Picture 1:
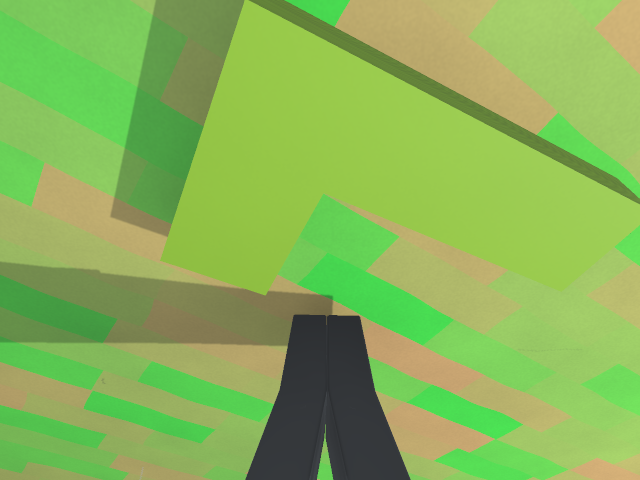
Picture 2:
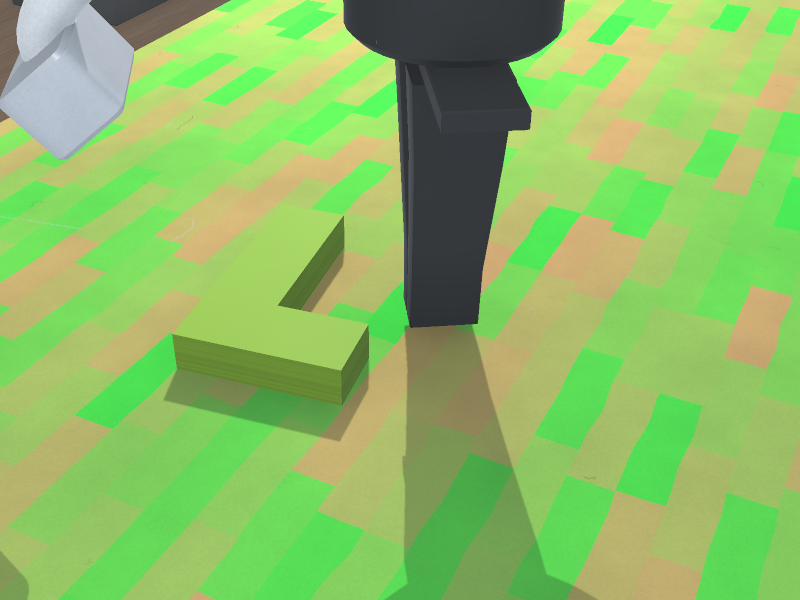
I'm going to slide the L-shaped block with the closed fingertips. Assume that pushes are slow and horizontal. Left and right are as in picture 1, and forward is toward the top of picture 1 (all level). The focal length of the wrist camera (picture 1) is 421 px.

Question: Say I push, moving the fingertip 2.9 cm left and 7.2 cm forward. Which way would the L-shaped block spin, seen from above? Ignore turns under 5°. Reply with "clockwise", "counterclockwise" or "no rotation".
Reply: clockwise

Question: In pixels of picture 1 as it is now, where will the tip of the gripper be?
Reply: (175, 97)

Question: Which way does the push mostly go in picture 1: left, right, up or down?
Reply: up

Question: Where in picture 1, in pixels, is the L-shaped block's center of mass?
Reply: (378, 175)
